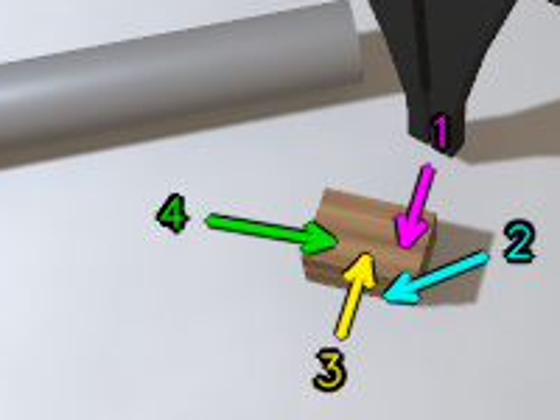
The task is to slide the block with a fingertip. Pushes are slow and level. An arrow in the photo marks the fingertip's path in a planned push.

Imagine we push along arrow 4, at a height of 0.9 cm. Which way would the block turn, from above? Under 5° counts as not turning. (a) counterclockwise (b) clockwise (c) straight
c
